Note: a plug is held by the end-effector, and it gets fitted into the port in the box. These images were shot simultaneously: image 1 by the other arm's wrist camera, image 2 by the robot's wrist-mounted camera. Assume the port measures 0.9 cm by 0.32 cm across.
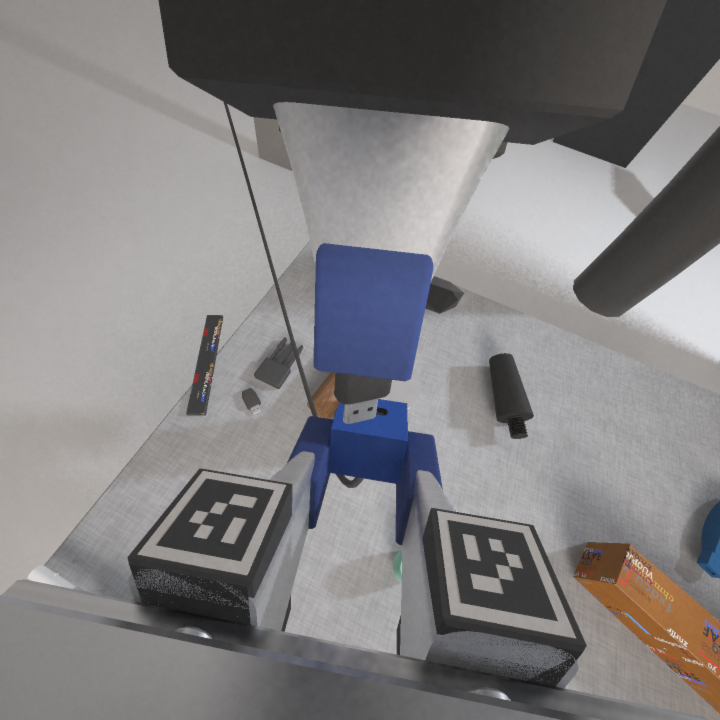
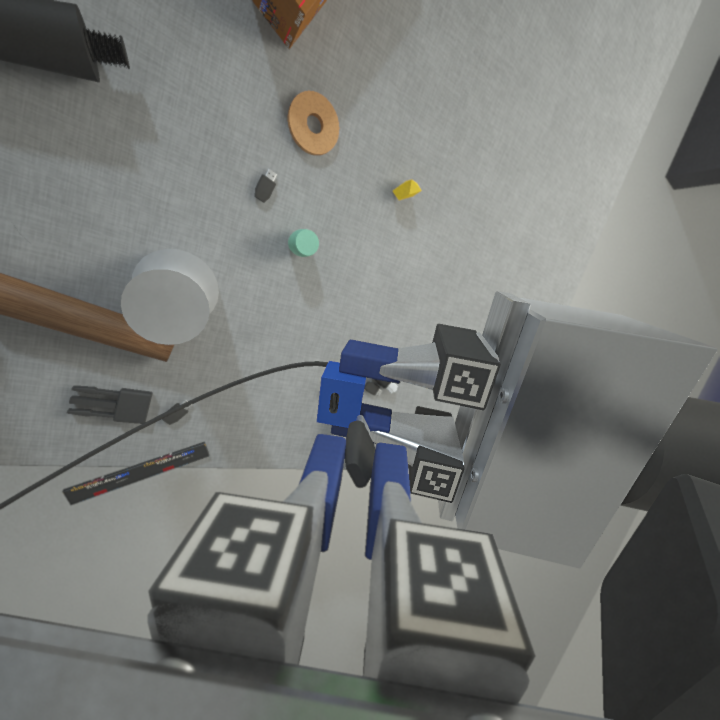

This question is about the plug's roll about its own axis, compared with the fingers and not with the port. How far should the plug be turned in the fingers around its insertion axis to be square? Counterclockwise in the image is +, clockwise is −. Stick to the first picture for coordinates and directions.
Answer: -30°
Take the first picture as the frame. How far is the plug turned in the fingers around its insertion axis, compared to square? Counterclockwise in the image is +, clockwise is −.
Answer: 30°
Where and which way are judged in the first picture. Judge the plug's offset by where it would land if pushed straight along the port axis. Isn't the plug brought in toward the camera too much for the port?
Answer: Yes
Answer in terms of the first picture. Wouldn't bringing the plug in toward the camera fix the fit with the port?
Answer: No
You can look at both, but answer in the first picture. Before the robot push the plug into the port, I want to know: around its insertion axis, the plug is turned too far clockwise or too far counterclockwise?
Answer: Too far counterclockwise
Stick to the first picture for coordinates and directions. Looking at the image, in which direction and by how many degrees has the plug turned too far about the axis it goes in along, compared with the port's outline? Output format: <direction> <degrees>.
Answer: counterclockwise 32
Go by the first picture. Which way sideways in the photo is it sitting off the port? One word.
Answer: left
